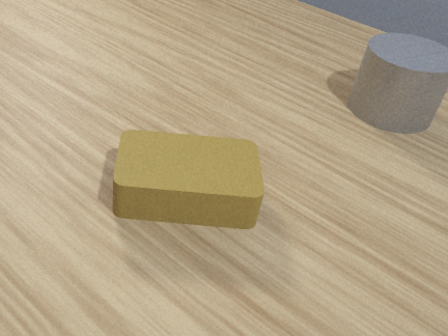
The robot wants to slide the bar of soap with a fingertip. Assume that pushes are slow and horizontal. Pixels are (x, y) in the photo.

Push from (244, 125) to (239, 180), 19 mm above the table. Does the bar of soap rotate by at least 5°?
Yes

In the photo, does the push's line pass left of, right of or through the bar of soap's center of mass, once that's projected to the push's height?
Right of it

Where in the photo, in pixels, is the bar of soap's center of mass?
(186, 177)

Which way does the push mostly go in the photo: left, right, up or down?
down
